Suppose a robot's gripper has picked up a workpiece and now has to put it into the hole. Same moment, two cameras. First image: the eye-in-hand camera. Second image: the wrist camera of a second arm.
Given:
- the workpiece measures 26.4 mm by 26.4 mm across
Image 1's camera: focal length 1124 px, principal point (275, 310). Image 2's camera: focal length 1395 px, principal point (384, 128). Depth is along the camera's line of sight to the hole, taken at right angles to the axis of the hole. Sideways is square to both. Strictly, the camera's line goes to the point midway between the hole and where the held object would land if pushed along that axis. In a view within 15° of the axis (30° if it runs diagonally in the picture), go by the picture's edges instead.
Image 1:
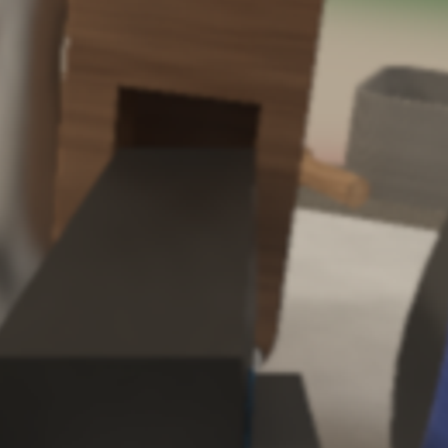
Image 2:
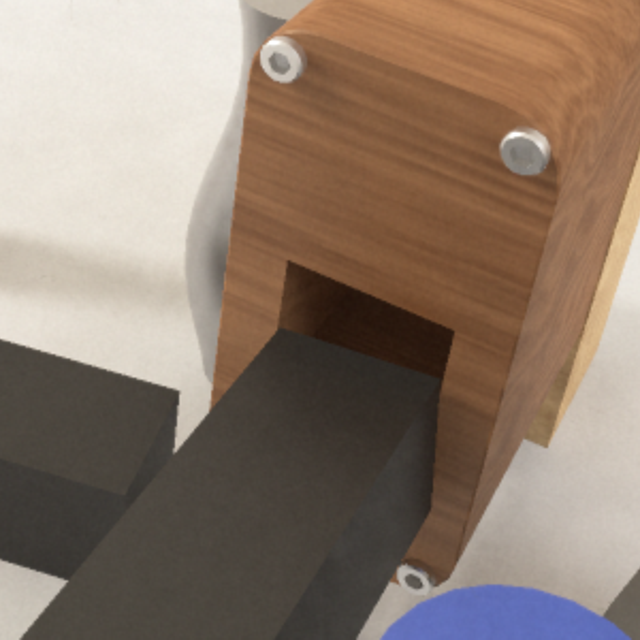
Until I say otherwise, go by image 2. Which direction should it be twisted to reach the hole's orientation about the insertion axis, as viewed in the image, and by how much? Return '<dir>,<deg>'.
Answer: clockwise,7
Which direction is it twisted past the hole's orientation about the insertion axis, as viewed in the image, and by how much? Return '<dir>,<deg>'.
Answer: counterclockwise,7
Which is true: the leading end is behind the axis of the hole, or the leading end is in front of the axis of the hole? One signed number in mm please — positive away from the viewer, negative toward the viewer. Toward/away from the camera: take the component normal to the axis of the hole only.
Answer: 8.1
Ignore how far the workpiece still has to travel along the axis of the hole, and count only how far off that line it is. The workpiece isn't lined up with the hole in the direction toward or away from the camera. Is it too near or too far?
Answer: Too far
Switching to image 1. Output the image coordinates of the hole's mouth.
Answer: (182, 165)
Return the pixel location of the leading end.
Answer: (188, 215)
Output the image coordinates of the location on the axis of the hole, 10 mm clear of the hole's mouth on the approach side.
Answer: (178, 176)
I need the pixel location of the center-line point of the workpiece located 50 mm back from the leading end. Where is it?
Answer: (165, 299)
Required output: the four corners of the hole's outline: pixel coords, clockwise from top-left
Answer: (117, 84), (262, 103), (244, 241), (105, 224)
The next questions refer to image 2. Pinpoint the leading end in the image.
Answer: (356, 419)
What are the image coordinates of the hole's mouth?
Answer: (356, 362)
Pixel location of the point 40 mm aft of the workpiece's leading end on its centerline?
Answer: (225, 608)
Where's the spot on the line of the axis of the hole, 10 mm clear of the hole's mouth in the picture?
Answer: (327, 402)
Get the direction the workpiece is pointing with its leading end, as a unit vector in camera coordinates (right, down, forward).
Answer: [0.41, -0.45, 0.79]
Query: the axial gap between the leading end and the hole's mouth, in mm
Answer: 1.8 mm
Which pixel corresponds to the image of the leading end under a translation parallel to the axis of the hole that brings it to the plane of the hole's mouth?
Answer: (361, 412)
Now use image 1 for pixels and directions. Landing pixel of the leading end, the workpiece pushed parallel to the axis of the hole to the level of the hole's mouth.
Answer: (189, 212)
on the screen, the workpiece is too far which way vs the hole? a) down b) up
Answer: a
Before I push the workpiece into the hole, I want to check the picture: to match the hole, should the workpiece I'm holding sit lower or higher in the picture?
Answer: higher
